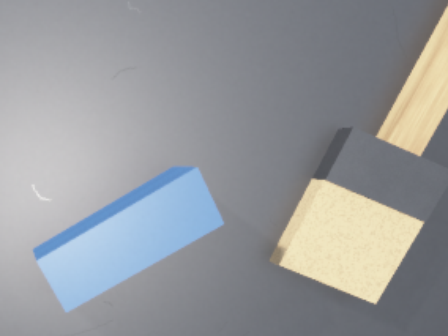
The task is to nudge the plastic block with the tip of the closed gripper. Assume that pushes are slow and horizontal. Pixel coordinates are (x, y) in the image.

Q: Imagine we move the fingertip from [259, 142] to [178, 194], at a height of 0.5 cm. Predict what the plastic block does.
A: It slides along with almost no turn.
